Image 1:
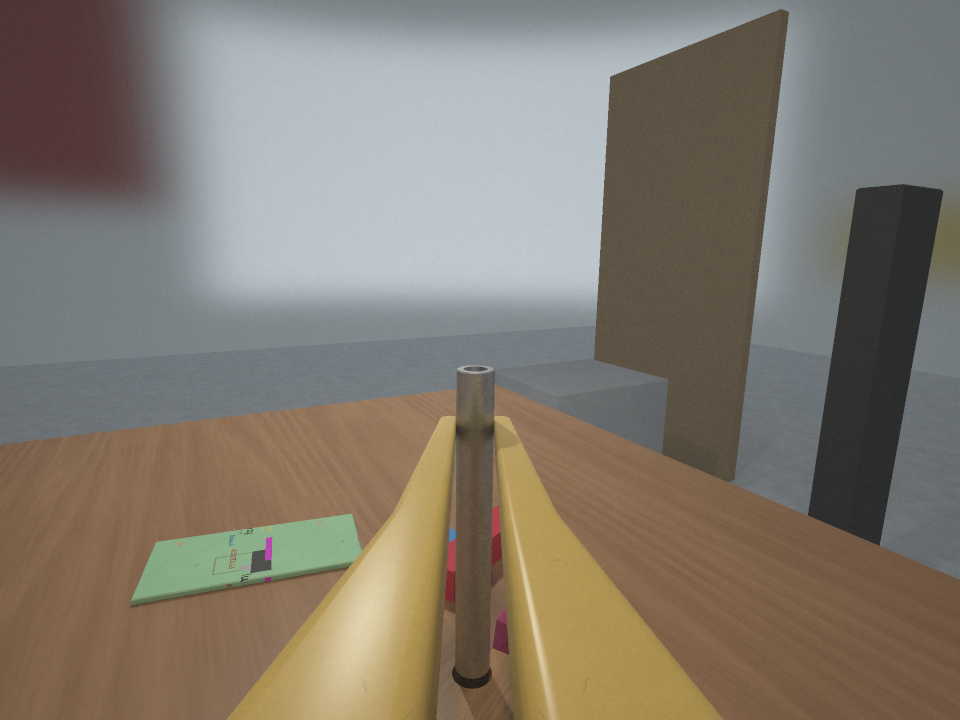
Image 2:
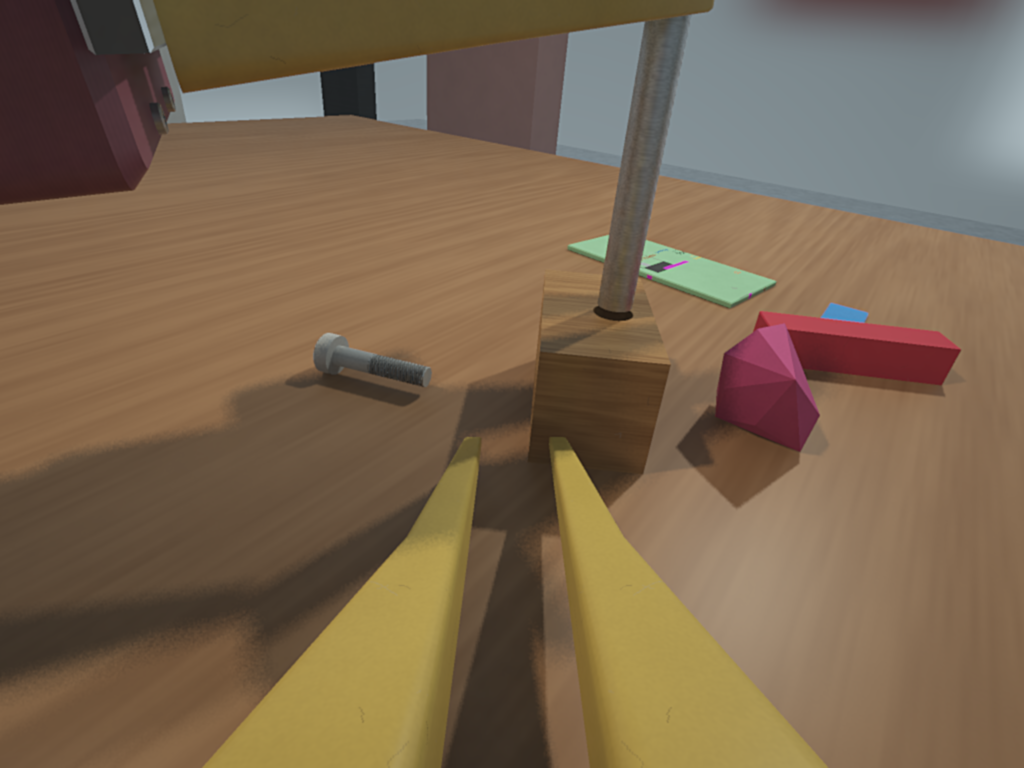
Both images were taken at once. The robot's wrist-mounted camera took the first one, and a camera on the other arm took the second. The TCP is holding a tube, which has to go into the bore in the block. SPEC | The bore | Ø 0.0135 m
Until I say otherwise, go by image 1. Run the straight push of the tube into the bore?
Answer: Yes. It's lined up and straight, so push it straight in.
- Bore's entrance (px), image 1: [472, 672]
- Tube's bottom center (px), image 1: [472, 665]
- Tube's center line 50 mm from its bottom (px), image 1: [473, 528]
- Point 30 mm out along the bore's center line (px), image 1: [473, 593]
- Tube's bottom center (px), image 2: [614, 304]
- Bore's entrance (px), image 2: [613, 312]
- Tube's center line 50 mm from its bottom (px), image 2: [644, 142]
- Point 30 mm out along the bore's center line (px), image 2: [629, 222]
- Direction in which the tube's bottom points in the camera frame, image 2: [-0.08, 0.86, 0.51]
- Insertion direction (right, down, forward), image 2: [-0.08, 0.85, 0.51]
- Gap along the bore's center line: 2.8 mm
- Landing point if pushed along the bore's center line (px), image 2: [613, 312]
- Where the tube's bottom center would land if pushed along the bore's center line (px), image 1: [472, 672]

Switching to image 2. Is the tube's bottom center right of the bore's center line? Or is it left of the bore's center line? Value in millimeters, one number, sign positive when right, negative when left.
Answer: 0.1

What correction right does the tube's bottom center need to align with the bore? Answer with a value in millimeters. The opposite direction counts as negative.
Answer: -0.1
